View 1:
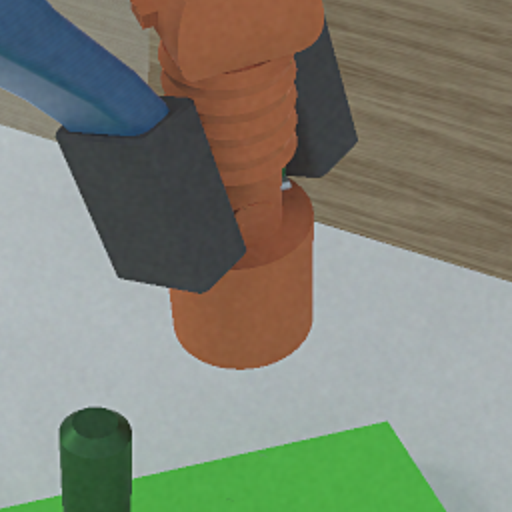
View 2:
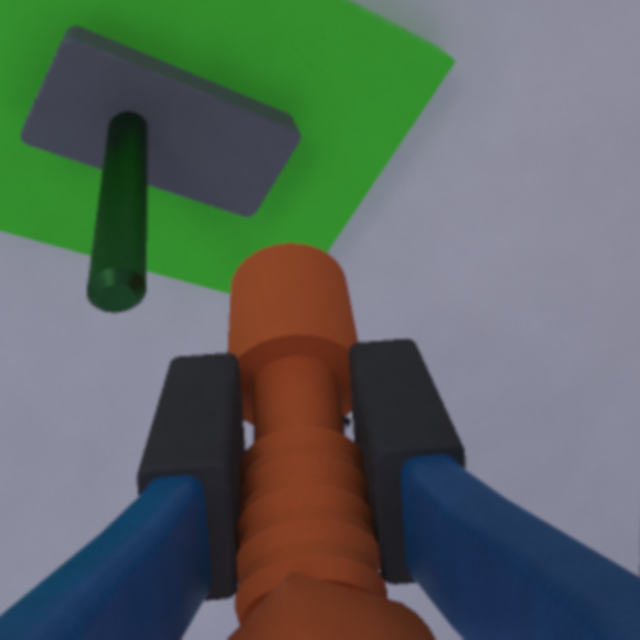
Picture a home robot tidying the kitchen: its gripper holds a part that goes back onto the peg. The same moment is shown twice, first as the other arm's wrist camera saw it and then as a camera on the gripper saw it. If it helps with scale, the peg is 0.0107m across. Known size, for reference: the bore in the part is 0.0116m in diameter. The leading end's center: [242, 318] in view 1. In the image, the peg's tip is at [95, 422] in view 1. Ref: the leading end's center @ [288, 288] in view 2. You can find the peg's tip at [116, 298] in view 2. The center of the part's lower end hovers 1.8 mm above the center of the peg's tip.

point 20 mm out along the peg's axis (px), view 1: [92, 314]
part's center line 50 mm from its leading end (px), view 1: [225, 33]
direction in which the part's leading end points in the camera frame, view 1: [0.08, 0.59, 0.80]
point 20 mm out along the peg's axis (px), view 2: [109, 399]
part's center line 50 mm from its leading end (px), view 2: [312, 623]
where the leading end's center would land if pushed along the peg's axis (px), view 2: [286, 281]
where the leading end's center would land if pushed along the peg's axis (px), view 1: [241, 327]
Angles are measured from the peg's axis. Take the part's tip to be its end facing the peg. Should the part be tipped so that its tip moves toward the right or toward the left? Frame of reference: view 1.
Its tip should move toward the left.
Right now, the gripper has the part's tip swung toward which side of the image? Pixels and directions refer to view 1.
Right
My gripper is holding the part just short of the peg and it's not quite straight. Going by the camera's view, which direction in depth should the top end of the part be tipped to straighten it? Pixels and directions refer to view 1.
Away from the camera
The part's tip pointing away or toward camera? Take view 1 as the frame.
away
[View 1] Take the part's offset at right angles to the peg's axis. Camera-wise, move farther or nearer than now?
Nearer
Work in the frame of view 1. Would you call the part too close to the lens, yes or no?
No
